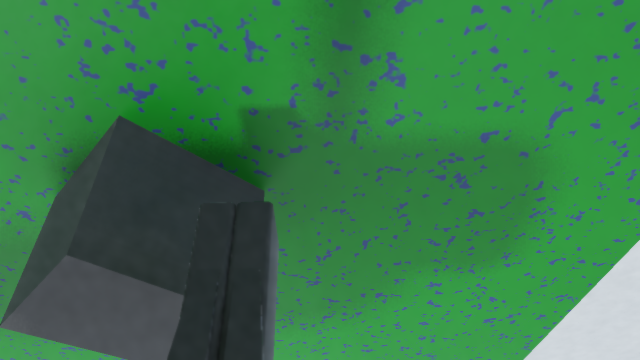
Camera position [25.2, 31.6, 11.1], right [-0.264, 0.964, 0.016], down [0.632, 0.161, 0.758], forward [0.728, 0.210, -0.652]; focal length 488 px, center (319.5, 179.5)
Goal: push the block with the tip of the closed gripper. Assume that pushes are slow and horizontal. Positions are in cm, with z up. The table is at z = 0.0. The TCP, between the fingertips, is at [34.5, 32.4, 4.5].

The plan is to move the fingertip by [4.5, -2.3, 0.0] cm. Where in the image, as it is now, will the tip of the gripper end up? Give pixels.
[140, 301]

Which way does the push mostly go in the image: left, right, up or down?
left

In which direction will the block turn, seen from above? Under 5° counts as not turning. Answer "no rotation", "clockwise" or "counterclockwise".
no rotation

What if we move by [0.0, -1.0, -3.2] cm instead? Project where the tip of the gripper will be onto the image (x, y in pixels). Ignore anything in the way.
[214, 122]

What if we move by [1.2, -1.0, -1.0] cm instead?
[198, 215]
